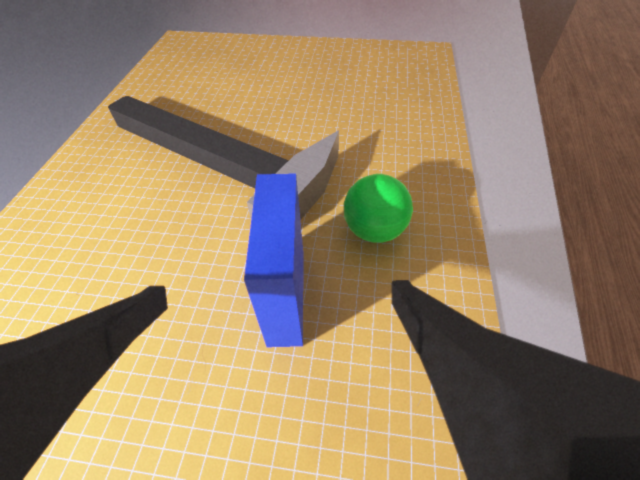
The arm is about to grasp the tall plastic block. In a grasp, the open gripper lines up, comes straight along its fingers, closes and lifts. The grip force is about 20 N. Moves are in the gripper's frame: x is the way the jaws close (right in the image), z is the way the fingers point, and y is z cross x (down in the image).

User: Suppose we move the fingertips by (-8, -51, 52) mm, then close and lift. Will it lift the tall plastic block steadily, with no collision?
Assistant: No

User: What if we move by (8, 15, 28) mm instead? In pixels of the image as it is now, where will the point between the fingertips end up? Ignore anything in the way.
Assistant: (303, 303)

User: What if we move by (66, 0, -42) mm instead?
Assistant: (497, 342)

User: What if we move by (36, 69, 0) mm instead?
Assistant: (371, 444)

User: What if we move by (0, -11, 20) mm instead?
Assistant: (282, 256)
